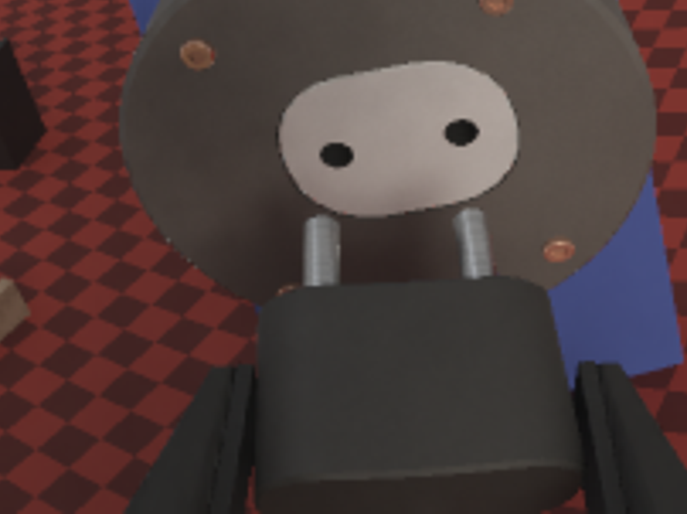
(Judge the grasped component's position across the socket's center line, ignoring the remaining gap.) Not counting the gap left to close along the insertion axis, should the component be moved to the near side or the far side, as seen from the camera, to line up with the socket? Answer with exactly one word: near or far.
far

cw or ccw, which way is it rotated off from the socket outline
cw

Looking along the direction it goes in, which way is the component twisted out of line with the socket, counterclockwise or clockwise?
It's twisted 14° clockwise out of line.

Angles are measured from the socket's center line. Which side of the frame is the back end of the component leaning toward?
Right

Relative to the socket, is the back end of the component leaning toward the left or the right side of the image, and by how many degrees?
Toward the right side, 4 degrees

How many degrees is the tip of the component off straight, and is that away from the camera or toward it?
13°, toward the camera
